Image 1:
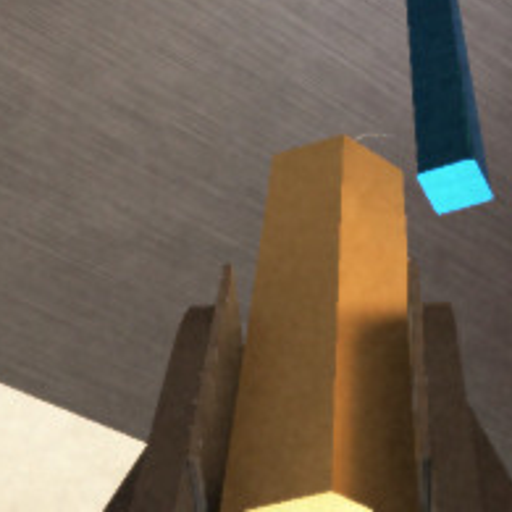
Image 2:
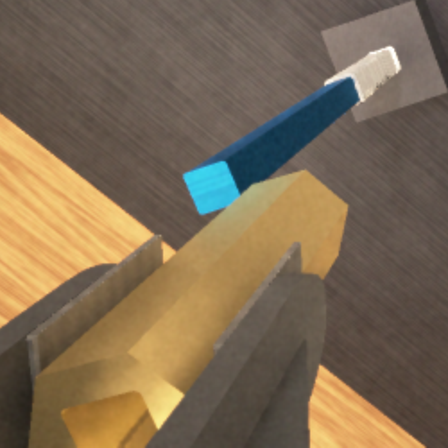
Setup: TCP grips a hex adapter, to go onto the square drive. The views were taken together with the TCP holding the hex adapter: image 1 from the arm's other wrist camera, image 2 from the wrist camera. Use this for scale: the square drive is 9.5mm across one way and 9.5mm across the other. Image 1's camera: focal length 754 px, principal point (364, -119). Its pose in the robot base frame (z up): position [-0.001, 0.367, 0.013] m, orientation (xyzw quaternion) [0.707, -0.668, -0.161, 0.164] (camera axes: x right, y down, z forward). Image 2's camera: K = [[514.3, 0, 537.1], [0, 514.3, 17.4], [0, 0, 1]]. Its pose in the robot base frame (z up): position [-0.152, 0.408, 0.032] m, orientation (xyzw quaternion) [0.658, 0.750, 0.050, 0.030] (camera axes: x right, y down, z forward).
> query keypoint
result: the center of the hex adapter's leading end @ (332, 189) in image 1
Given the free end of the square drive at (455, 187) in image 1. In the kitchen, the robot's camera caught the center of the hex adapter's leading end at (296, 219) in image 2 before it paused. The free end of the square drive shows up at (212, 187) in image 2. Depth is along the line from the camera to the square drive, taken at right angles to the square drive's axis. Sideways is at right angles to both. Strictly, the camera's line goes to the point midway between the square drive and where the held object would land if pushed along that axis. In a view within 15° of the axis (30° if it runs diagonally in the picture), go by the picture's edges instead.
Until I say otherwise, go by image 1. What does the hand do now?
Swing the hex adapter's rear end 3° away from the camera, pivoting on its leading end. Roll it 2° counterclockwise, as seen from its rear end. Shift the hex adapter 19 mm right and 4 mm away from the camera. Then push it straight on.
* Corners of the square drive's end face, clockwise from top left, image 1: (416, 175), (473, 158), (493, 198), (437, 214)
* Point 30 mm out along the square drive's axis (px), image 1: (479, 384)
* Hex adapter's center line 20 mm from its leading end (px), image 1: (326, 310)
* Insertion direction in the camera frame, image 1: [0.01, -0.45, 0.89]
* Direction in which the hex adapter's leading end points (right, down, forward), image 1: [0.00, -0.40, 0.91]
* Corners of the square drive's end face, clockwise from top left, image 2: (182, 174), (224, 160), (242, 201), (200, 215)
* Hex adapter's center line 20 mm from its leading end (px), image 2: (241, 285)
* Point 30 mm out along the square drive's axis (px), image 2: (92, 275)
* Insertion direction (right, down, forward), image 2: [-0.02, -0.11, 0.99]
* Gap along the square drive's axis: 4 mm
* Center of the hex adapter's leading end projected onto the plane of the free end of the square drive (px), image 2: (304, 210)
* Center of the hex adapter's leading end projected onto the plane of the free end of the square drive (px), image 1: (333, 169)
